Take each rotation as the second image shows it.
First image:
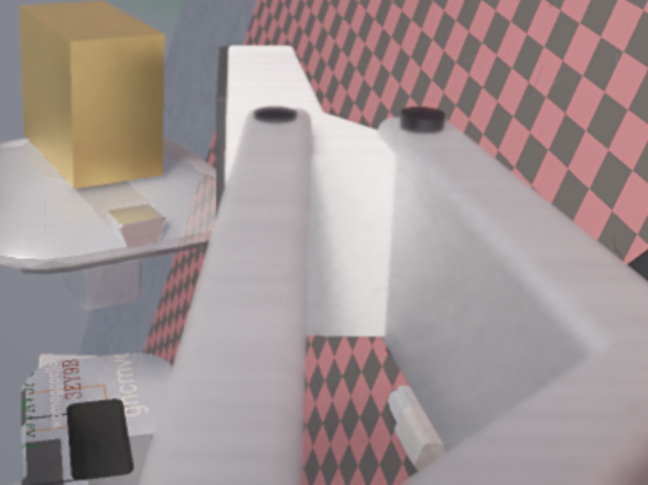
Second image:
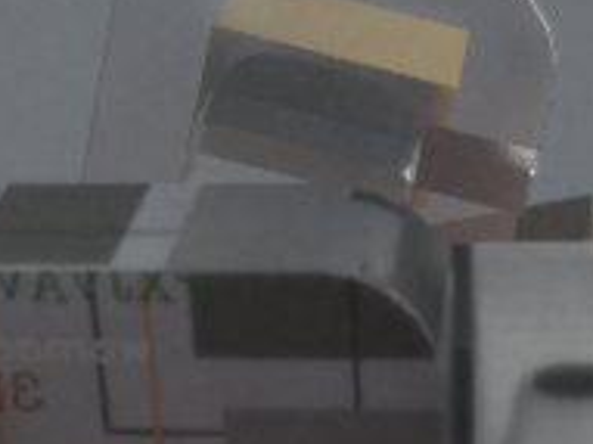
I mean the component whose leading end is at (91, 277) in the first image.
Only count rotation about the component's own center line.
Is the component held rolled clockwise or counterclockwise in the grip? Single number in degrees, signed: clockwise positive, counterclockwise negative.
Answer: 27

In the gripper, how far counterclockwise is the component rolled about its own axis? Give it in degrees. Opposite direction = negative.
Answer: -27
